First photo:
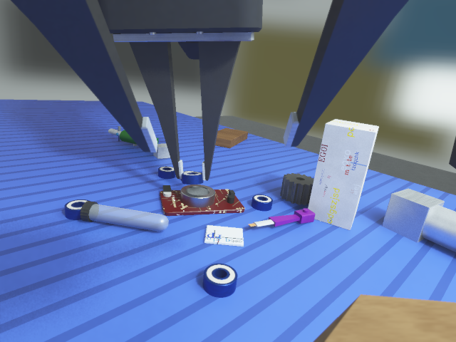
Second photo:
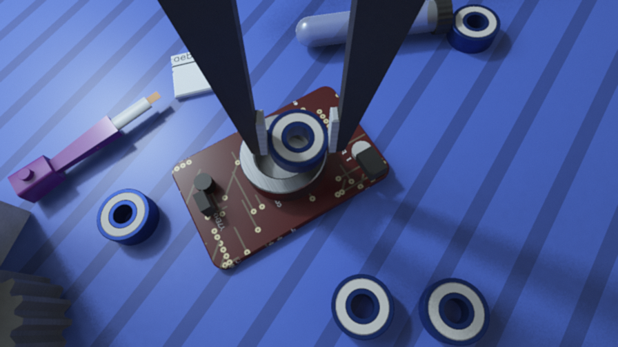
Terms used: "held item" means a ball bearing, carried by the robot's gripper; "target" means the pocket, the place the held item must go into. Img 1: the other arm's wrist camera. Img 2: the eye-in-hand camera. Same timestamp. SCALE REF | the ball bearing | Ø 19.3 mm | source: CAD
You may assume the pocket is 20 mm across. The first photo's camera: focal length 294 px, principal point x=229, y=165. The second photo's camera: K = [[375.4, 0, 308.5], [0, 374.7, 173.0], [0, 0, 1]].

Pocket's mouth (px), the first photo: x=198, y=190
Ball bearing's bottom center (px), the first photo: x=192, y=182
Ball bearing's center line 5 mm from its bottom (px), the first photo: x=192, y=176
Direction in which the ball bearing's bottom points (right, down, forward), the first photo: [-0.01, 0.99, 0.15]
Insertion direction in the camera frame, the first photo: [-0.11, 0.95, 0.30]
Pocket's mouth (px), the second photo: x=282, y=151
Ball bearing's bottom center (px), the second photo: x=297, y=145
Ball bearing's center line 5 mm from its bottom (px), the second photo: x=297, y=140
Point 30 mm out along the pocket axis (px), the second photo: x=266, y=104
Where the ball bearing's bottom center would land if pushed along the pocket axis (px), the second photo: x=299, y=153
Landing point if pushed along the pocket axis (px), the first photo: x=192, y=189
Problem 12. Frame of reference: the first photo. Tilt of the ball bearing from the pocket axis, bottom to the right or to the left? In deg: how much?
Right, 5°
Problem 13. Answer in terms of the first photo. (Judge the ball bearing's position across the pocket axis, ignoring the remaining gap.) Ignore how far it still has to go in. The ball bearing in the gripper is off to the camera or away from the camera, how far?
Away from the camera, 3 mm.
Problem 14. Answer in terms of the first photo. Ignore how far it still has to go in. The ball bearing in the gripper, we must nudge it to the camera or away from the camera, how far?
To the camera, 3 mm.
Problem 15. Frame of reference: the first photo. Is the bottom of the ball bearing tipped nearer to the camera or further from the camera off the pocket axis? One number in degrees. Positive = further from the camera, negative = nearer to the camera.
-10
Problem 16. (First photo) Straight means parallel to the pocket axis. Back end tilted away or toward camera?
away
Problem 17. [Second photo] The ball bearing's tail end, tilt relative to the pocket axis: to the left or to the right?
Right
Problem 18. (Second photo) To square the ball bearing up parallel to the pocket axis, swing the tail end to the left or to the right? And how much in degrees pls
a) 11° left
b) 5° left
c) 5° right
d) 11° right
b
